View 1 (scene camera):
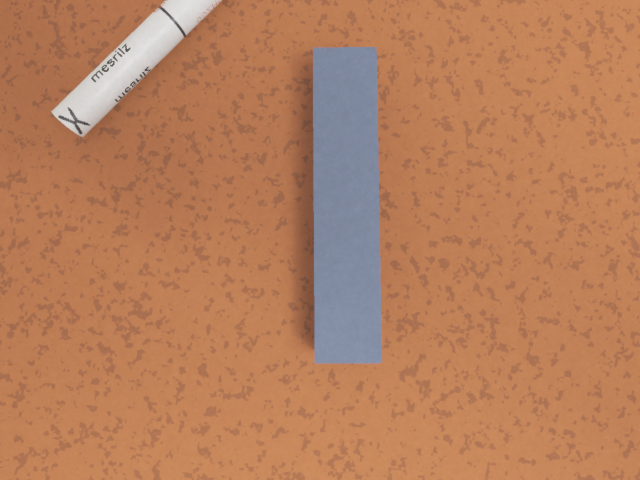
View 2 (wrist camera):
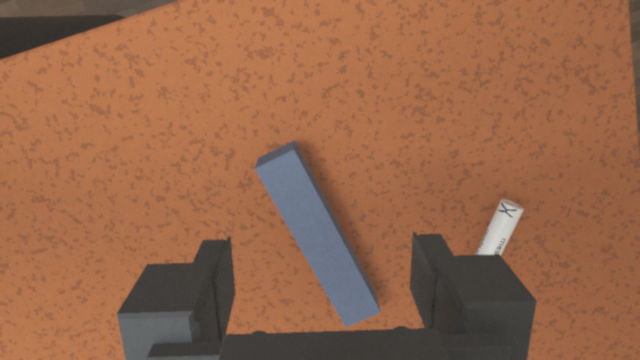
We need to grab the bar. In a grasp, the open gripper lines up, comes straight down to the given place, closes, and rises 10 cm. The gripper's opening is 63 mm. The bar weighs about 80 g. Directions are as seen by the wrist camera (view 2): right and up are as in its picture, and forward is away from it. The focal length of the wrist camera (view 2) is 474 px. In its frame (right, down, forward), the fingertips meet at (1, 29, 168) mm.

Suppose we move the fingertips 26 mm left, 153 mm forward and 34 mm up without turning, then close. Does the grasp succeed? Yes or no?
Yes

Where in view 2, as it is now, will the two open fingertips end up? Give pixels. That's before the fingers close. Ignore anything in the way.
(235, 173) and (329, 171)
